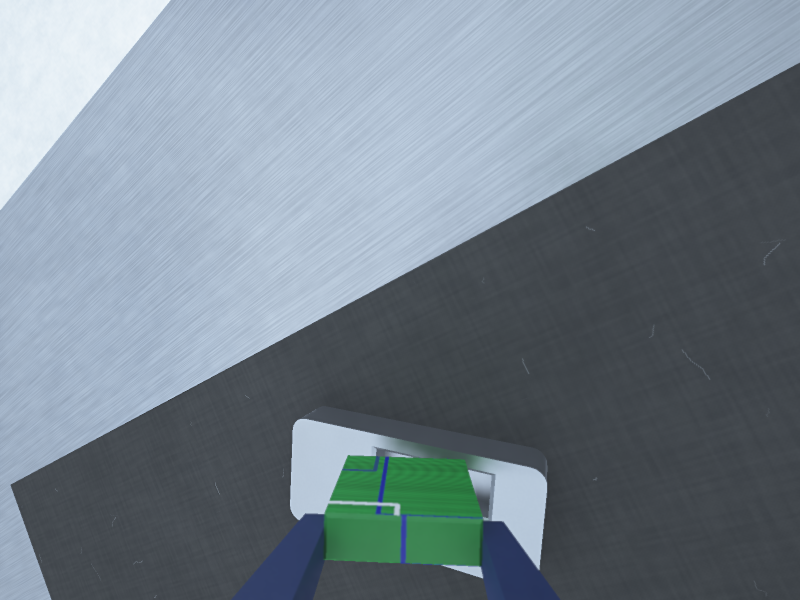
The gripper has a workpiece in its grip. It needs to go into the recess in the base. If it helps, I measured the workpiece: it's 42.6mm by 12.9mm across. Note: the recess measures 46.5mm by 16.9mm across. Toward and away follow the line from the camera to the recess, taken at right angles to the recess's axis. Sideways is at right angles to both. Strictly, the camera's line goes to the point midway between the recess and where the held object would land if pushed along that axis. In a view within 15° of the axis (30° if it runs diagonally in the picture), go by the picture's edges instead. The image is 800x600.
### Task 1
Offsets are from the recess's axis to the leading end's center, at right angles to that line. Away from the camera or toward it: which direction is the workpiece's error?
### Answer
Toward the camera.

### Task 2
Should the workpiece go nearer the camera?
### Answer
No

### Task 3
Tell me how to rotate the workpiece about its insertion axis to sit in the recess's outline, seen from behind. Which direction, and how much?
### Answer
Clockwise, 3 degrees

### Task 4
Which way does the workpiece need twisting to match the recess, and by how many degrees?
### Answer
Clockwise, 3°

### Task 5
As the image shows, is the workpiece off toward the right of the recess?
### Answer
No

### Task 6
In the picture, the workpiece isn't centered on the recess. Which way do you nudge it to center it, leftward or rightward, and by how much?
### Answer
Rightward, 9.1 mm

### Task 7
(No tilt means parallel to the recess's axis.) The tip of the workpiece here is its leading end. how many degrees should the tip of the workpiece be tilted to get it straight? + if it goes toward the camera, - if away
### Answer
+12°

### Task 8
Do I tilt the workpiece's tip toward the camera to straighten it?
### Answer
Yes.

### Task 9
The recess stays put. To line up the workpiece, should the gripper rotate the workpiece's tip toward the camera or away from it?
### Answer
Rotate the tip 12° toward the camera.

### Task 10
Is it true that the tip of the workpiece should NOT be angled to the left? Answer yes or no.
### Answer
yes
